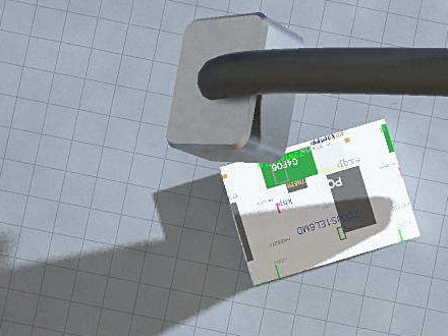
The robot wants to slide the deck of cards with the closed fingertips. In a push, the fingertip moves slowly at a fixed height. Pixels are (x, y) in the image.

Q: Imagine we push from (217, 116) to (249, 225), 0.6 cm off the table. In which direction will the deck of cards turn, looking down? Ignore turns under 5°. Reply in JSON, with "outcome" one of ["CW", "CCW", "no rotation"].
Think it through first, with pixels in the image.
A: In the image, it goes mostly down.
The center of mass is at (317, 203).
The push's line passes left of the center of mass.
Pushing down, left of the center of mass, turns it counterclockwise.
Answer: {"outcome": "CCW"}
